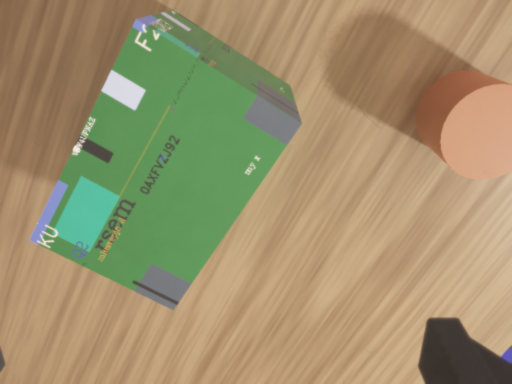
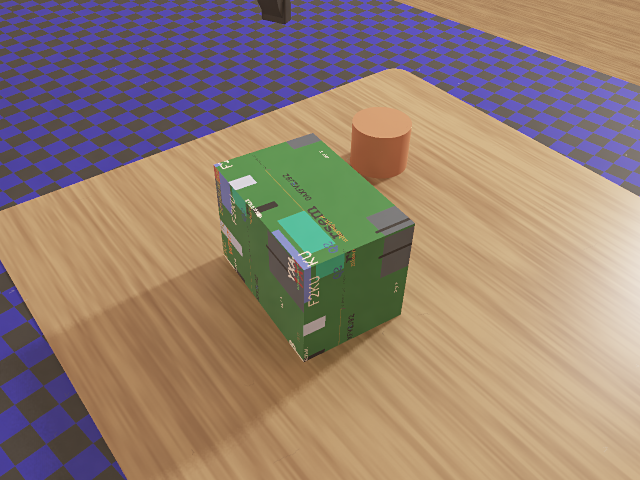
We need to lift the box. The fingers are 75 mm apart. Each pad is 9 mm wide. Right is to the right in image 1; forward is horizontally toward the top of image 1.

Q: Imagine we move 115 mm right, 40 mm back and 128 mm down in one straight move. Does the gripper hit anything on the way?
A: No.

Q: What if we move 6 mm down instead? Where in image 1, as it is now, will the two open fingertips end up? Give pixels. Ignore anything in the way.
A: [16, 318] and [411, 320]
